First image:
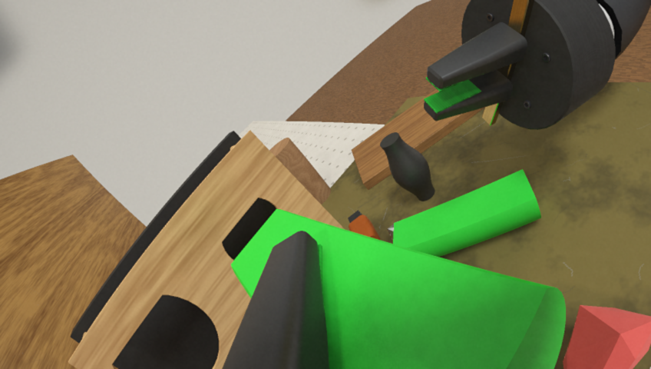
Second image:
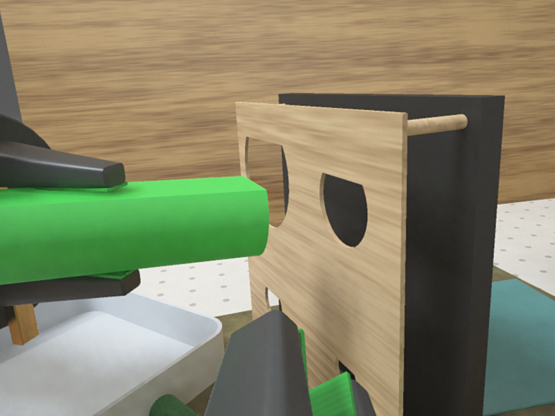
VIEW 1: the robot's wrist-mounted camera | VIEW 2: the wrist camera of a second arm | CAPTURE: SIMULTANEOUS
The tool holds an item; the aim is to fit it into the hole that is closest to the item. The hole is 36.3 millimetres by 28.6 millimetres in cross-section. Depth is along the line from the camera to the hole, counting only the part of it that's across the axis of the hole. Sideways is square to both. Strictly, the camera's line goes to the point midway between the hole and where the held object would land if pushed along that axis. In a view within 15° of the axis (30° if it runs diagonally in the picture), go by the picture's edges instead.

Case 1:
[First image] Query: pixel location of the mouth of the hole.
[254, 232]

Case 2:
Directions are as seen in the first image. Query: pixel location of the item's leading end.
[271, 251]

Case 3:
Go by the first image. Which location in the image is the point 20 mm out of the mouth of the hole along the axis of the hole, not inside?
[269, 239]

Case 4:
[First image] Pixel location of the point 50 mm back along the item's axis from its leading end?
[328, 293]

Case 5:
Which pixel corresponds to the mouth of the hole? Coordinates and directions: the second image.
[341, 203]

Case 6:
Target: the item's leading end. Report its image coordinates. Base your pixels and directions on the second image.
[254, 208]

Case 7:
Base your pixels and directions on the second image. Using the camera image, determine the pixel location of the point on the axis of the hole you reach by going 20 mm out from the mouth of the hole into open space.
[296, 211]

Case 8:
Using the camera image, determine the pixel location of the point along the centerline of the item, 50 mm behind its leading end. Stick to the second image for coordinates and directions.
[115, 219]

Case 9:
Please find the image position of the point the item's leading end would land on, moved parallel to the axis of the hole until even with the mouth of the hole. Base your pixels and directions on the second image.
[334, 194]

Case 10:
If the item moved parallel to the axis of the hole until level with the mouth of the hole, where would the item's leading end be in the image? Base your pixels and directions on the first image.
[244, 237]

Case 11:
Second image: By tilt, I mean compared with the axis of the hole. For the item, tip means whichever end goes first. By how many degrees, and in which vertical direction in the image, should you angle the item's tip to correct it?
5° up

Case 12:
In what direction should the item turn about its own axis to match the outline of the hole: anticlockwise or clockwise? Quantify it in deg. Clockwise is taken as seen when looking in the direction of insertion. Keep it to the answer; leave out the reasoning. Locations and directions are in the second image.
0°

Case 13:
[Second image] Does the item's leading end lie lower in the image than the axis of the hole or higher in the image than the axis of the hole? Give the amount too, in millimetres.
higher, 4.0 mm

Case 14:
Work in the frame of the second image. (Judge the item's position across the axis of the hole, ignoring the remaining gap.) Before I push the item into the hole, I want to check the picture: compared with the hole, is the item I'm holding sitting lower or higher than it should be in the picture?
higher

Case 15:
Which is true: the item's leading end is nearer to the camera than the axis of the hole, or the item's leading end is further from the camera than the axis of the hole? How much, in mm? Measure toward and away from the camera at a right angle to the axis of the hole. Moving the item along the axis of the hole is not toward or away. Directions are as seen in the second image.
further, 4.3 mm

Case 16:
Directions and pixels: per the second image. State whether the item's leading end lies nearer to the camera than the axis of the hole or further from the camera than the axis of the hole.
further

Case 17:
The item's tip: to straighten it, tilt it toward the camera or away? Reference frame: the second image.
Away, by 3°.
